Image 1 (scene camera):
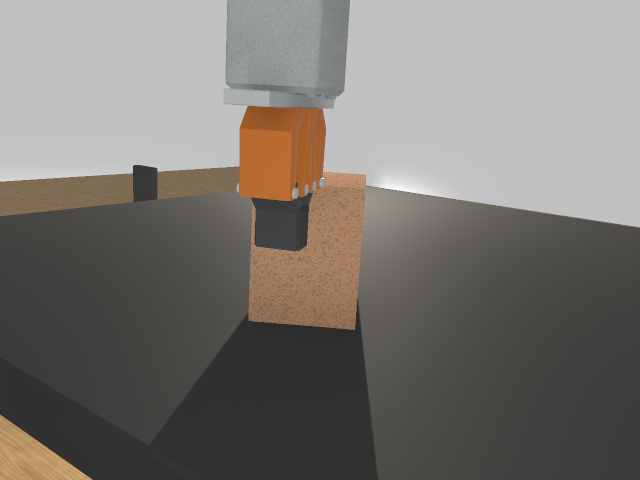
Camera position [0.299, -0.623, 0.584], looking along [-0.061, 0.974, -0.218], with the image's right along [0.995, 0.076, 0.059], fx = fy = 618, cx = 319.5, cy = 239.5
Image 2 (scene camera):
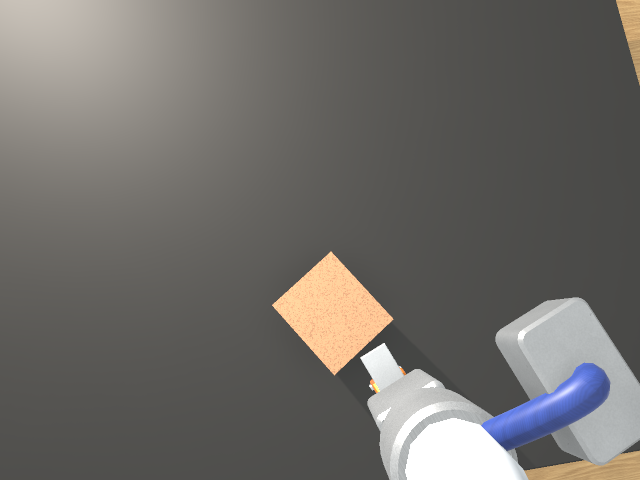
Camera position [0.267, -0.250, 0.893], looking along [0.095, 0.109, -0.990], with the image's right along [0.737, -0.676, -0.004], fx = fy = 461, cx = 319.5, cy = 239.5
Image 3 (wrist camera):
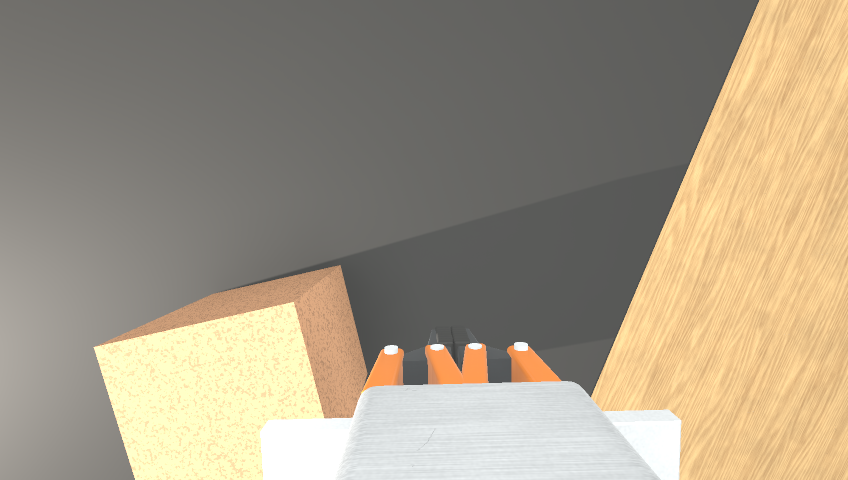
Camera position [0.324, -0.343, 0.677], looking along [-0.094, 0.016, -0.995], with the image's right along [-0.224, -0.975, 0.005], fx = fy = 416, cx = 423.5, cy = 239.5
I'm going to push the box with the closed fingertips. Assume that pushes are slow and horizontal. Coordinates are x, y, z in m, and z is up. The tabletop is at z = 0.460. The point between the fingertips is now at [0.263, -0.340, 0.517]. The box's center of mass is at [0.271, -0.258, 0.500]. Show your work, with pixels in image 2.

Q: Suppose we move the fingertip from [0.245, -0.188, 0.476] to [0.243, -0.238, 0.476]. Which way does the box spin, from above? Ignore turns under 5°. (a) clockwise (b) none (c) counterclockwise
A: Center of mass: [331, 311]
Path: [257, 273] to [293, 315]
Looking along the push, its line passes 0.028 m right of the center of mass.
Pushing on the right turns it counterclockwise.
Answer: c
